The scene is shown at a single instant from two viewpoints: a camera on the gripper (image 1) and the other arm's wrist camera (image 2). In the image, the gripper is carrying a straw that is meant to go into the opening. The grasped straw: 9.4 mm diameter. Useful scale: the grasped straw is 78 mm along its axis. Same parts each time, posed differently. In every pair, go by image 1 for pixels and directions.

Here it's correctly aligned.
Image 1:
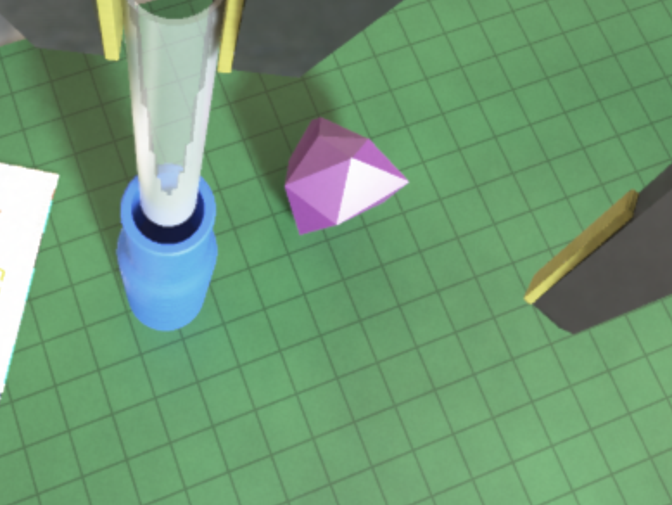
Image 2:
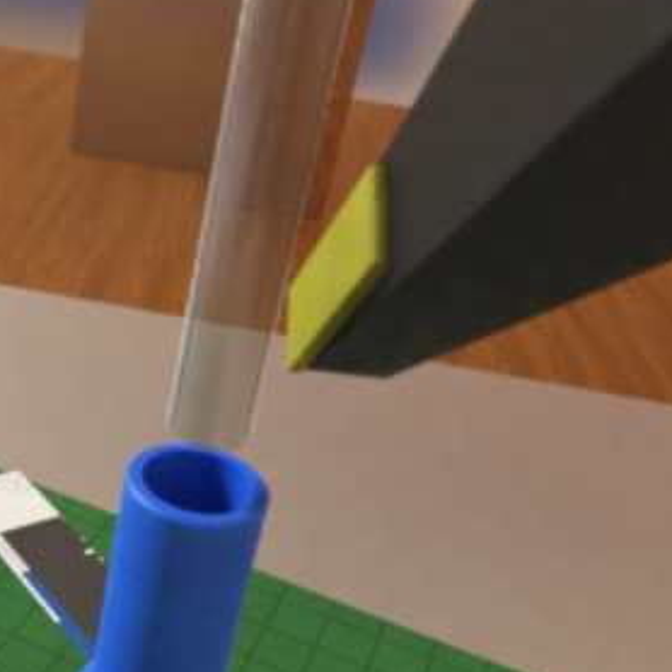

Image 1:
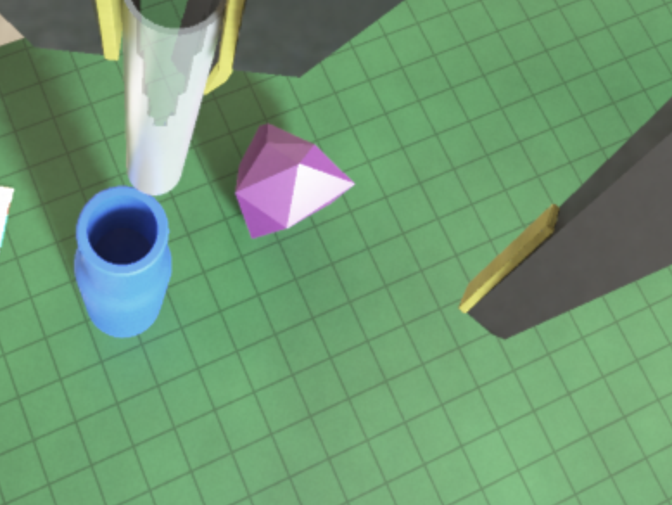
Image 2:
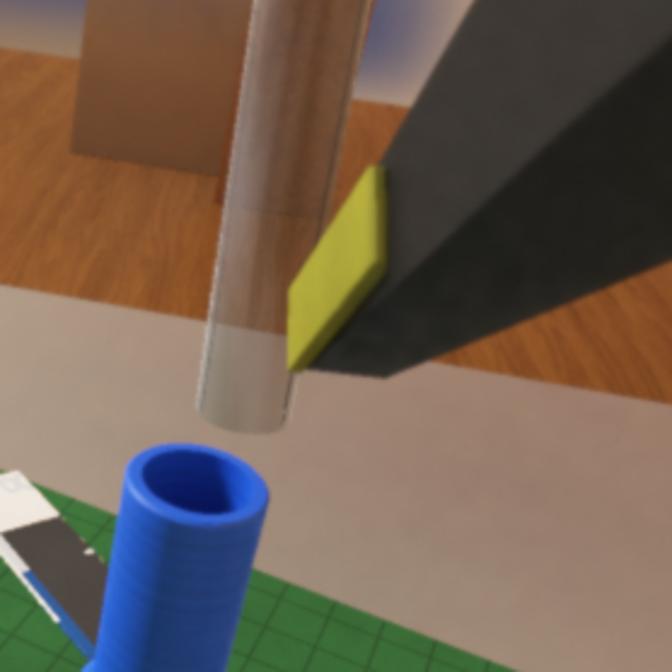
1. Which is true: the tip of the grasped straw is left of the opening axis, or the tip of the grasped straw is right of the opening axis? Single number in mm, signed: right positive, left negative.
5.2
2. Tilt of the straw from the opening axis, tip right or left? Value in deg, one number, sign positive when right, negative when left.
0
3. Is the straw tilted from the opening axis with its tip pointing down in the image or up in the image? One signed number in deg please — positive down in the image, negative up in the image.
-4
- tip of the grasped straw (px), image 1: (154, 167)
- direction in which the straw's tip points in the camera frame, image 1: [-0.09, 0.25, 0.96]

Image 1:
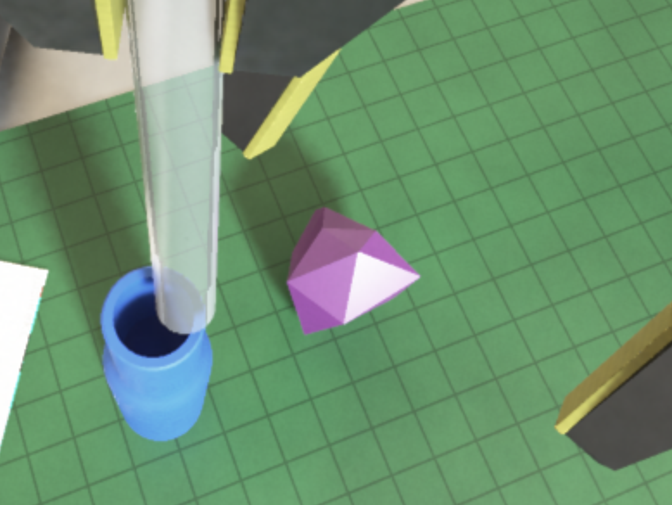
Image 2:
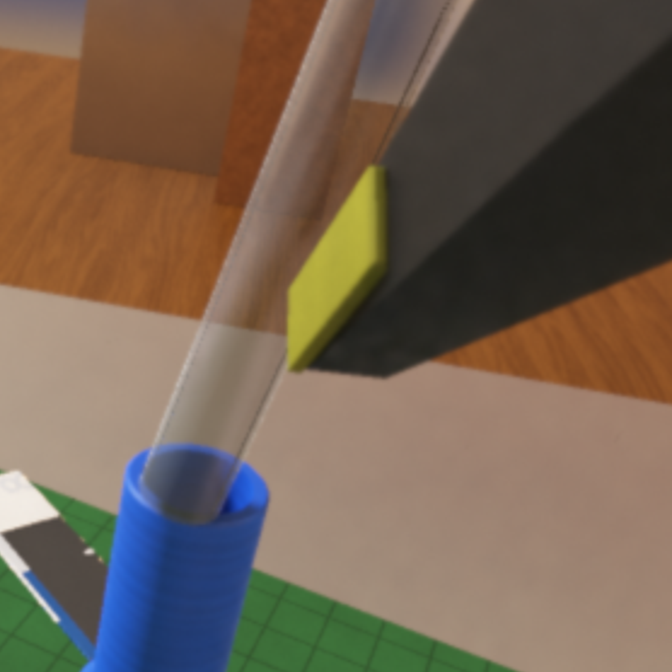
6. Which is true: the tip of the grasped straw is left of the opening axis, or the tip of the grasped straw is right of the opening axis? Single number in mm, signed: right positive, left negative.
5.1
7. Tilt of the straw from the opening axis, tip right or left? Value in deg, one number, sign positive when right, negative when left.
2
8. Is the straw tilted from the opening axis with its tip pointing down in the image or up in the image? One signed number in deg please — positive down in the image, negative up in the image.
10
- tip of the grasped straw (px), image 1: (185, 305)
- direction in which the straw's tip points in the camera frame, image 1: [-0.01, 0.57, 0.82]

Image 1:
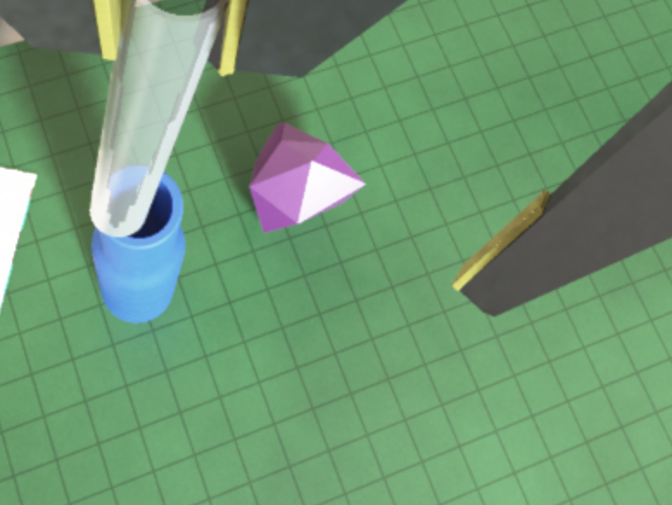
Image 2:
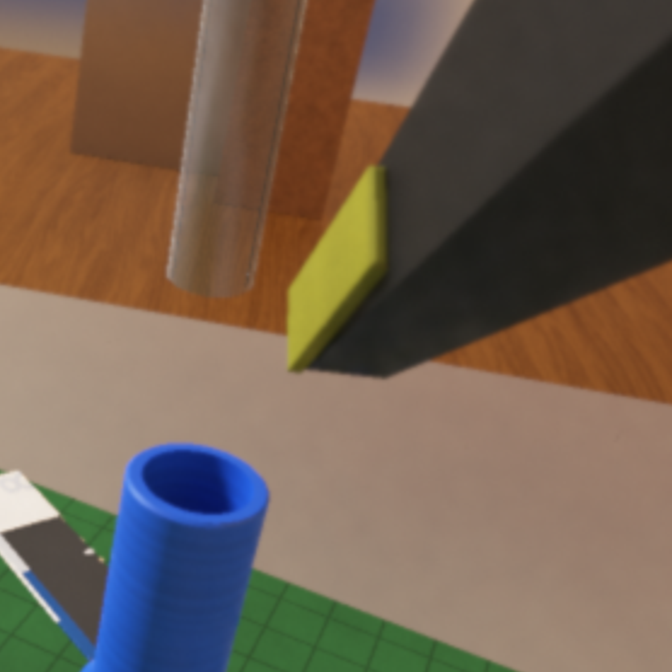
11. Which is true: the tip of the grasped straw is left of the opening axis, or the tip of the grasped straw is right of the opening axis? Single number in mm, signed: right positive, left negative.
-3.5
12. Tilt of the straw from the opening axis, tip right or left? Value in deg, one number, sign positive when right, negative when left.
-5
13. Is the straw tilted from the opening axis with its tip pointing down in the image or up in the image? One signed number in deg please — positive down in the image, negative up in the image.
2
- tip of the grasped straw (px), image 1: (118, 209)
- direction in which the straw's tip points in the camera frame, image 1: [-0.17, 0.35, 0.92]

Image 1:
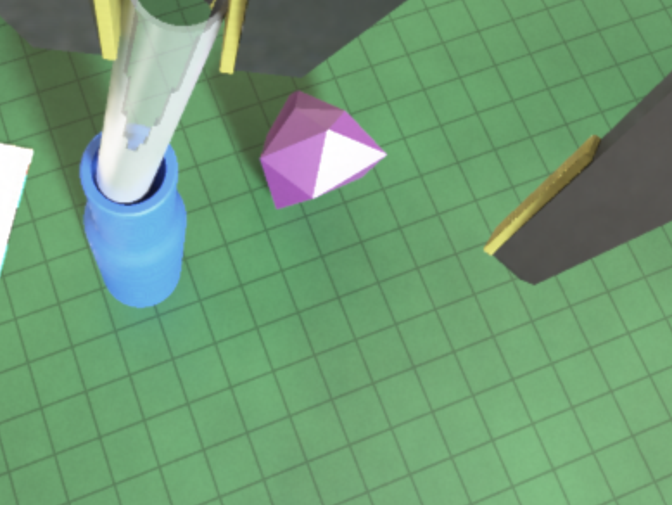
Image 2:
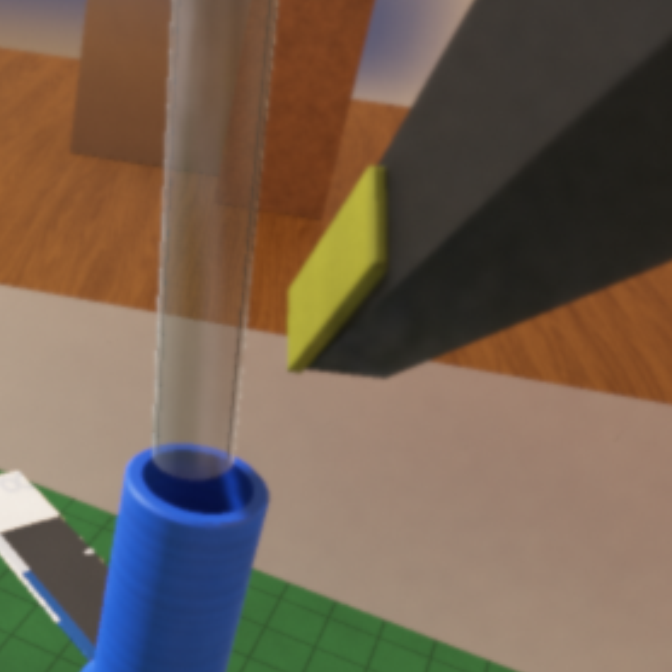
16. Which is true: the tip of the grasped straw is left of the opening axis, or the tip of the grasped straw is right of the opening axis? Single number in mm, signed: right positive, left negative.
-0.9
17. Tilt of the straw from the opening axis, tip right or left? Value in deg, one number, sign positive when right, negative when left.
-5
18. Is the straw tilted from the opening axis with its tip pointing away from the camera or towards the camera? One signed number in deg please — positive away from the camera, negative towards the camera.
4
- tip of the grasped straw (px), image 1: (124, 175)
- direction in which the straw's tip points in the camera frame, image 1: [-0.16, 0.27, 0.95]
